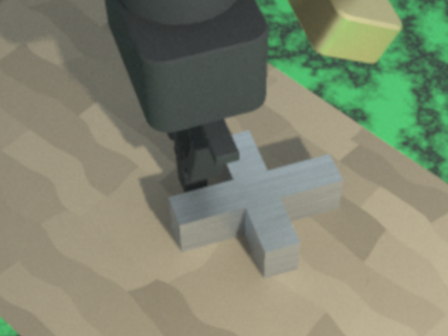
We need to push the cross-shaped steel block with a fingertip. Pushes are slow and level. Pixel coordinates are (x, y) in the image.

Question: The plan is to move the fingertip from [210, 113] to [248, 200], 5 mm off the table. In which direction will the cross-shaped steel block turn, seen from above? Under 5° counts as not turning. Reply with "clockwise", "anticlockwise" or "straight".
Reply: straight
